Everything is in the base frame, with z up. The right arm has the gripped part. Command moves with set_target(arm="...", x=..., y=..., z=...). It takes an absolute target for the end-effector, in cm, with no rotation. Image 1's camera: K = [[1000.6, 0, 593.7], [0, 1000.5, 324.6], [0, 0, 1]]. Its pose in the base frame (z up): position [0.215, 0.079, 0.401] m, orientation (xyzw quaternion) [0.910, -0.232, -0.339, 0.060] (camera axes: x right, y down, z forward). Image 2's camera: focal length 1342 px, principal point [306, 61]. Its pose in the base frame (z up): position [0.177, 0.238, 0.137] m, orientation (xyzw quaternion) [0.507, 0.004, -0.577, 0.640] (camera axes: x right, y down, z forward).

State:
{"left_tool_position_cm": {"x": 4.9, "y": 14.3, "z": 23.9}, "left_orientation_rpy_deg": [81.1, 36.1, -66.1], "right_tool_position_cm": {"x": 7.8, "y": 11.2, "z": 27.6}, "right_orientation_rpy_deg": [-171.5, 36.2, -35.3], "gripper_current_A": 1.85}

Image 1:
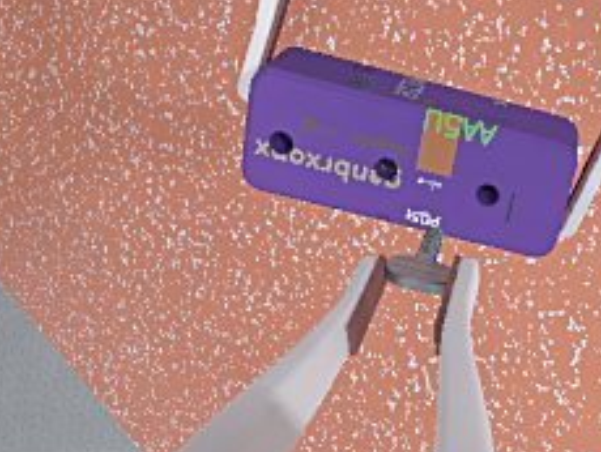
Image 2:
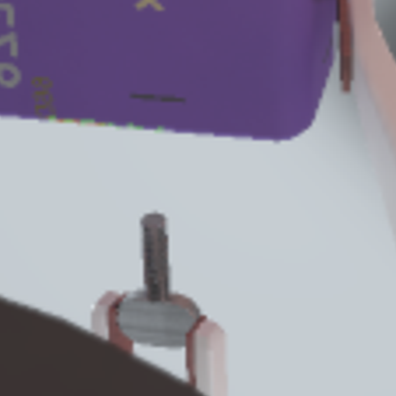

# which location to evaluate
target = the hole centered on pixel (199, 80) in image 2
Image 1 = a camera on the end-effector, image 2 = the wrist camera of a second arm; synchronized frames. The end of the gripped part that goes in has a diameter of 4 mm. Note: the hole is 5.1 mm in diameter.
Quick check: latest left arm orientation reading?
[81.1, 36.1, -66.1]
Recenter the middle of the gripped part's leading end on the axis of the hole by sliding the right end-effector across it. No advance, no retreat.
set_target(arm="right", x=8.3, y=10.7, z=27.1)
